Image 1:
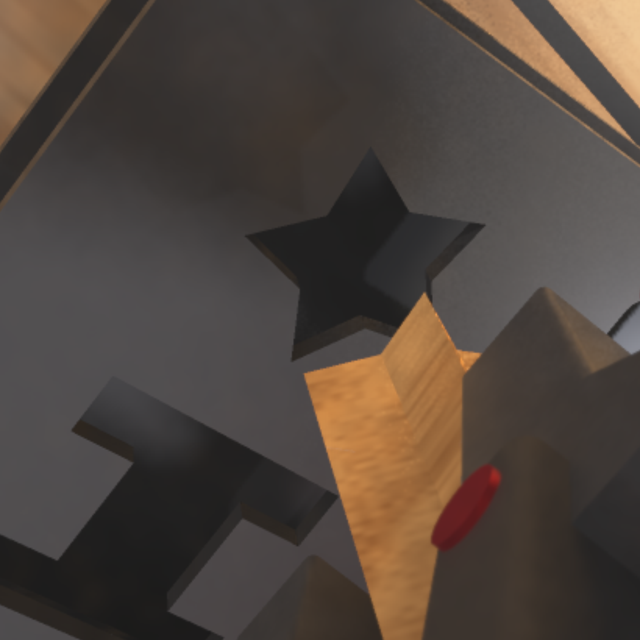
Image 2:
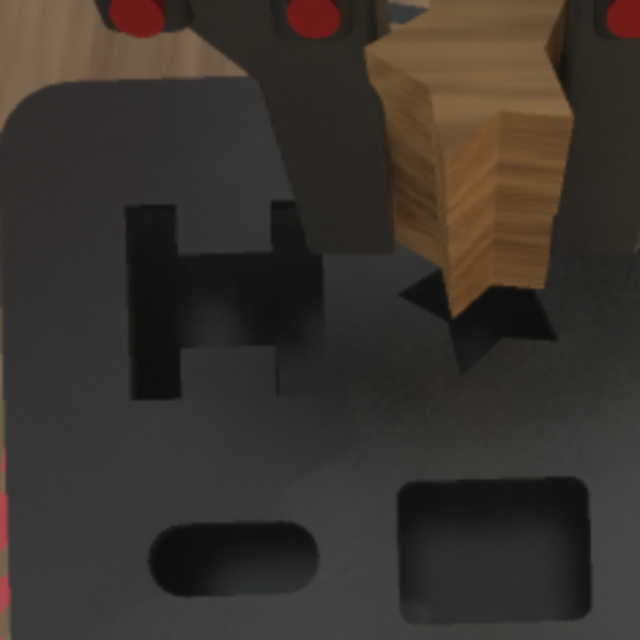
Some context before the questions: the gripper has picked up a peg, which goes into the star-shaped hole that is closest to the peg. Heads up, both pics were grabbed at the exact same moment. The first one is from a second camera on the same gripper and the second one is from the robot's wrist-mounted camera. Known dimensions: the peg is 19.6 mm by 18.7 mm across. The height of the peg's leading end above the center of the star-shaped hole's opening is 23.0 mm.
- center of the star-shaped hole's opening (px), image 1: (366, 266)
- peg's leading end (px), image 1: (415, 398)
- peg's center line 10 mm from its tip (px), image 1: (444, 465)
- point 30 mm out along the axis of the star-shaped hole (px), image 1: (428, 423)
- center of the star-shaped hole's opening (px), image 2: (486, 291)
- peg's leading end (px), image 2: (477, 241)
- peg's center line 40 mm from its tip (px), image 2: (479, 98)
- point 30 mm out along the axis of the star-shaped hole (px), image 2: (488, 206)
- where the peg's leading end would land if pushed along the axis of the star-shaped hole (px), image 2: (477, 302)
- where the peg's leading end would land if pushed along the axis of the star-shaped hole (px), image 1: (370, 282)
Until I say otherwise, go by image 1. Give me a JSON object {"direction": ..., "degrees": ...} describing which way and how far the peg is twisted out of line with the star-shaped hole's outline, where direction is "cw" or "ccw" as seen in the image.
{"direction": "cw", "degrees": 2}
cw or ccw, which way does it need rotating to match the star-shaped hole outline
ccw
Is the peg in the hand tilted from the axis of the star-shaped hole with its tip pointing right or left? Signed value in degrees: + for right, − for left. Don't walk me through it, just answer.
-1
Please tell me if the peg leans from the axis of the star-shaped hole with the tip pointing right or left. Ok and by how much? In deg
left, 1 deg
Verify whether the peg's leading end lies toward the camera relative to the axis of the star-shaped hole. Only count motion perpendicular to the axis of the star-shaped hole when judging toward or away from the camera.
no
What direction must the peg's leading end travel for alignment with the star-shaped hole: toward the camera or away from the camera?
toward
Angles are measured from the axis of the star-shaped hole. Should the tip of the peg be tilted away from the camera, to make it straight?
Yes
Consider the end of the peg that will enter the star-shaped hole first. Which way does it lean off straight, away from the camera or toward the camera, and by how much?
Toward the camera, 2°
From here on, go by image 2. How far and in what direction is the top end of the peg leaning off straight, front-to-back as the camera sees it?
2° toward the camera
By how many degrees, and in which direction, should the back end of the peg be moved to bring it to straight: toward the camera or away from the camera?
2°, away from the camera
